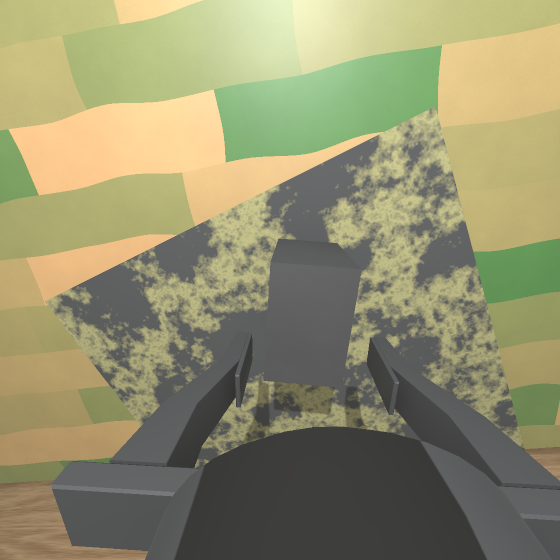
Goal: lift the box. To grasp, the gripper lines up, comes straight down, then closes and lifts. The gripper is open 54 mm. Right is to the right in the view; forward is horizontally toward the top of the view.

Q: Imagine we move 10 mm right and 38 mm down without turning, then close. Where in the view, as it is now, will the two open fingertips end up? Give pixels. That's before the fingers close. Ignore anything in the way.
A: (277, 312) and (367, 315)

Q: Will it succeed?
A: No.

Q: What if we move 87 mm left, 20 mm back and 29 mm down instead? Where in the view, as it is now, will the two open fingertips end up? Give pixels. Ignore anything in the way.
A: (119, 345) and (206, 349)

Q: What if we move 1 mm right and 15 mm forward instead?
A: (253, 316) and (373, 320)

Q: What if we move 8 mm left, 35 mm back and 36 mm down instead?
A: (250, 362) and (334, 365)

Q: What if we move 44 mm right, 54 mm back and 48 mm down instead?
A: (327, 378) and (405, 381)
